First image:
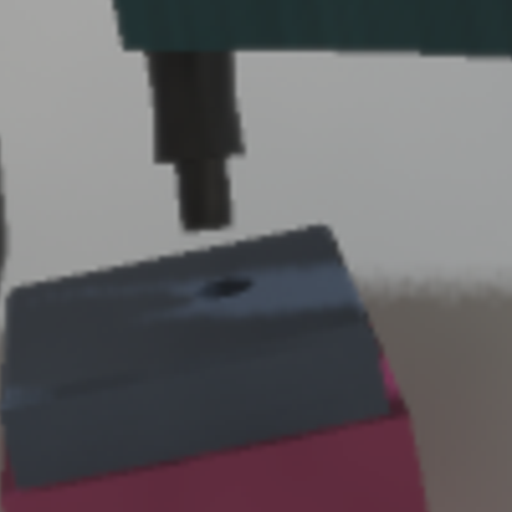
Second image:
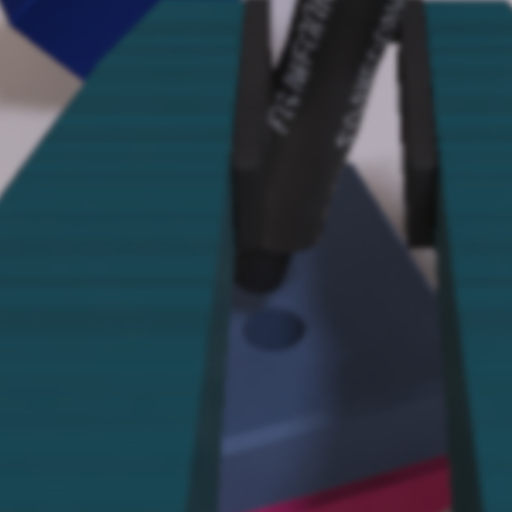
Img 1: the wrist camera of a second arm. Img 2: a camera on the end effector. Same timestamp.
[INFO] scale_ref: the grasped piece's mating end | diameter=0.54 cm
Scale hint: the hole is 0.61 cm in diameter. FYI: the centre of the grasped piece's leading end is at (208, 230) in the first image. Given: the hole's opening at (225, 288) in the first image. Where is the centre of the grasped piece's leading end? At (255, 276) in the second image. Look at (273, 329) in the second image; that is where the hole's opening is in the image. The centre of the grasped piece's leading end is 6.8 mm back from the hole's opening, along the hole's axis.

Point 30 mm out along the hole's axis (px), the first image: (166, 2)
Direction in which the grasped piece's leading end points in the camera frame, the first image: [0.11, 0.99, -0.06]
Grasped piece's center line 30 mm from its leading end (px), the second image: (343, 19)
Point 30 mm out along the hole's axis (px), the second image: (267, 72)
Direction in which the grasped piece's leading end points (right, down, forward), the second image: [-0.28, 0.84, 0.47]
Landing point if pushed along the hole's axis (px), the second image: (257, 329)
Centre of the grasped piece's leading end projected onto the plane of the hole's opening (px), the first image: (221, 293)

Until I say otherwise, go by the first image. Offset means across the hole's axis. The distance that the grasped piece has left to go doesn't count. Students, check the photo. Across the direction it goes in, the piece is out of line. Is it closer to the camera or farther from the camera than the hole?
Closer

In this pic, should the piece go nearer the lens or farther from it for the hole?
Farther

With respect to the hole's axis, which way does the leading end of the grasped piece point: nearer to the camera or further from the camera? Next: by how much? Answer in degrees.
Nearer, 15°

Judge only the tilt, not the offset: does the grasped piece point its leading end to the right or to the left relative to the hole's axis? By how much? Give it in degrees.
Left, 6°
